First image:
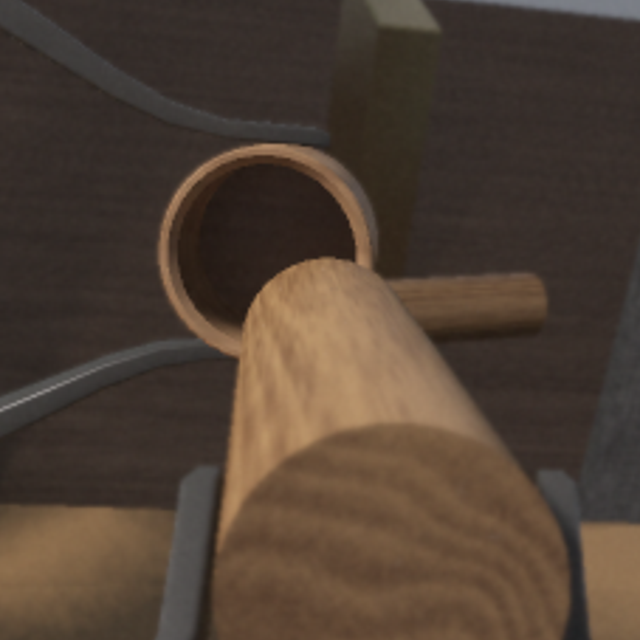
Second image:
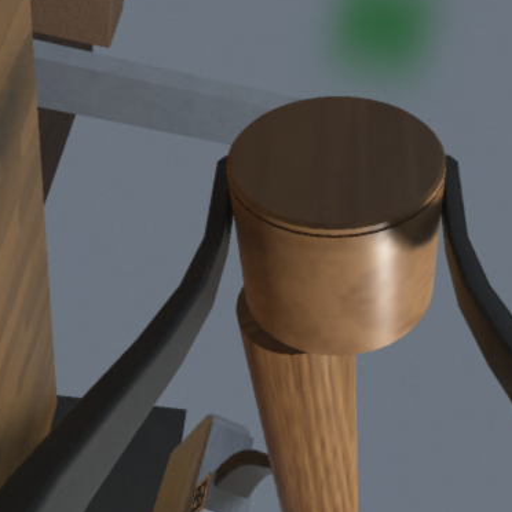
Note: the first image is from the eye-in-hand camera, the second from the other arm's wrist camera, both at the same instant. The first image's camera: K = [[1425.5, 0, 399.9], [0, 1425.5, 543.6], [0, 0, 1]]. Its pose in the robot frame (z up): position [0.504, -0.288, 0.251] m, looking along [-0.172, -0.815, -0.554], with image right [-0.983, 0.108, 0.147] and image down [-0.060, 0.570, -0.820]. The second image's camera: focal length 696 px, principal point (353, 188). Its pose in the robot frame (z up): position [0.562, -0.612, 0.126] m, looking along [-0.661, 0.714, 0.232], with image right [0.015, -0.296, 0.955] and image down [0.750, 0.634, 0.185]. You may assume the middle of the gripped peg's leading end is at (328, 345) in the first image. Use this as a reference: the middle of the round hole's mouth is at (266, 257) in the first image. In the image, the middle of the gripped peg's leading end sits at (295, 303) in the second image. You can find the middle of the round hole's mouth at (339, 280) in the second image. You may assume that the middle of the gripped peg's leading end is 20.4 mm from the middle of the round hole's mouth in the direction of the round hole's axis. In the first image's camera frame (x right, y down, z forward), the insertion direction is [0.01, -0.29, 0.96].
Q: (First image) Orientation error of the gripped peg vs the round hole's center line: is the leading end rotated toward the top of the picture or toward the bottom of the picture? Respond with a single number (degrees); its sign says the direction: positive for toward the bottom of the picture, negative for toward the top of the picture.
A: 0
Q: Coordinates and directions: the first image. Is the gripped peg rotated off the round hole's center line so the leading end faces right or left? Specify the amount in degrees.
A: 6° left
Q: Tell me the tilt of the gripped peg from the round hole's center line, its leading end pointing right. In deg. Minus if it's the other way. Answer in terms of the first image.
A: -6
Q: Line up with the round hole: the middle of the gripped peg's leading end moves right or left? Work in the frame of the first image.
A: Left
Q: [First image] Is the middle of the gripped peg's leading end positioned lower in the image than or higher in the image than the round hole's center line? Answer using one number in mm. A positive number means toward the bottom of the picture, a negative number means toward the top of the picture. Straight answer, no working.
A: 11.2
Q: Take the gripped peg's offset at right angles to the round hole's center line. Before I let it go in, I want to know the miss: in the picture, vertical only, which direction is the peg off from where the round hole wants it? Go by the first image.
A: Down
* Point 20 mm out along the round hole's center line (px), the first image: (252, 270)
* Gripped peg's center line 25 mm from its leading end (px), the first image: (335, 373)
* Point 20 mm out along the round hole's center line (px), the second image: (340, 346)
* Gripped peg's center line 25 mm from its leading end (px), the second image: (302, 362)
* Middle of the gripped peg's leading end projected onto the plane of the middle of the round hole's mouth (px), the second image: (290, 235)
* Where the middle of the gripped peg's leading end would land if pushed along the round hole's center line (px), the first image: (335, 325)
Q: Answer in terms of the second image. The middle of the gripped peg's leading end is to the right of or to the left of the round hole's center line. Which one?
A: Left
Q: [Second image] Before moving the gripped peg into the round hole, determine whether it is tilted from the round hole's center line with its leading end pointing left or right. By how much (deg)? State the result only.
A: 1° left
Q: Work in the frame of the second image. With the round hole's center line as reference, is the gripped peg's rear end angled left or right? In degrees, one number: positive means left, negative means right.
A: -1
